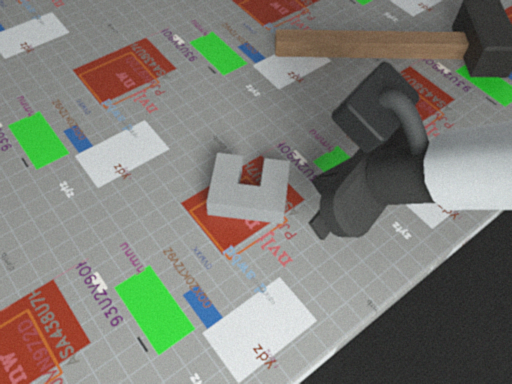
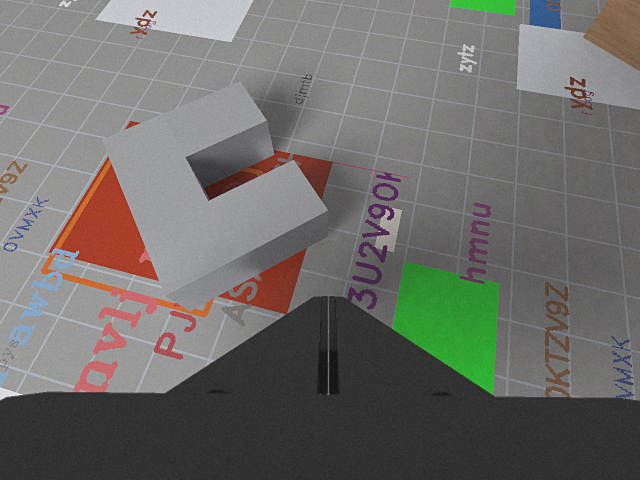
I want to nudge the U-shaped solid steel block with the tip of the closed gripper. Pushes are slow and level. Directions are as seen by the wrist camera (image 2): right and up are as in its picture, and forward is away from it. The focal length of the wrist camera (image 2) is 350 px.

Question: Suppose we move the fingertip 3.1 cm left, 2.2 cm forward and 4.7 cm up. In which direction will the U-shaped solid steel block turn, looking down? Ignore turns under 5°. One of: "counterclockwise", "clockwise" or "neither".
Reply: counterclockwise

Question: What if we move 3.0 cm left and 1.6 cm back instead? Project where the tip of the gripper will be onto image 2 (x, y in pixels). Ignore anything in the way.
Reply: [221, 326]

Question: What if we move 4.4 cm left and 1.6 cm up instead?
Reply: [191, 264]

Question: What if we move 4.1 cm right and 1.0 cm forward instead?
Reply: [445, 308]
